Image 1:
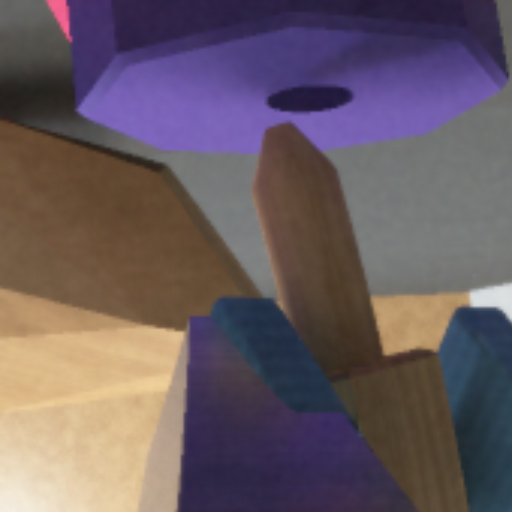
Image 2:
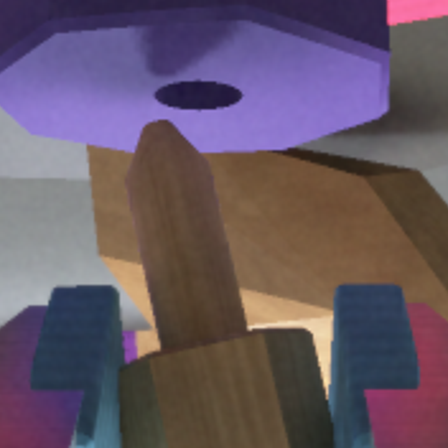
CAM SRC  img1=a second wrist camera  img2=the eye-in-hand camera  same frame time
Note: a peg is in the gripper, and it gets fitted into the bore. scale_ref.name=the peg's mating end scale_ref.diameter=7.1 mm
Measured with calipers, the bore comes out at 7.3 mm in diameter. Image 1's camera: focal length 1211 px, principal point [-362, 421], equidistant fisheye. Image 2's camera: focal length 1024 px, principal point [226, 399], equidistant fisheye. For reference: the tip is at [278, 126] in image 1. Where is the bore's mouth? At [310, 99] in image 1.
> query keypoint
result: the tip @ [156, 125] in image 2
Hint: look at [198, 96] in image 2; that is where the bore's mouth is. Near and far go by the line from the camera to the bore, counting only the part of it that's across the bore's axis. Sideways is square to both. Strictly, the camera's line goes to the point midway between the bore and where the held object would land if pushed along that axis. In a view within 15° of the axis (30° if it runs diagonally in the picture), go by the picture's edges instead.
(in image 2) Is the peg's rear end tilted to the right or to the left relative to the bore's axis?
right

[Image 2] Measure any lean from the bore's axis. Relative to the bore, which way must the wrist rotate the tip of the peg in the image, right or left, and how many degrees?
Right, 13 degrees

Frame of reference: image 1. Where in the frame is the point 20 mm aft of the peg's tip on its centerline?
[344, 382]

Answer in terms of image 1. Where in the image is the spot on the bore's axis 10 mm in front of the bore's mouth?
[323, 224]

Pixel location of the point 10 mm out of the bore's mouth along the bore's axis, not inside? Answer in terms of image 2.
[197, 213]

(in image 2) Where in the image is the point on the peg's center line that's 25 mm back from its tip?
[223, 424]

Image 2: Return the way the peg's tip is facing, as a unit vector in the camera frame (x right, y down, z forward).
[-0.22, -0.97, 0.05]

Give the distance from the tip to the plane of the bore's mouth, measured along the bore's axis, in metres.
0.0025 m

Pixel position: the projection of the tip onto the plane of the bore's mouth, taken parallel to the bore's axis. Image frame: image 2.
[157, 96]

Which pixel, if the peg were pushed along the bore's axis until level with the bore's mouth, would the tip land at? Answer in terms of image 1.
[274, 95]
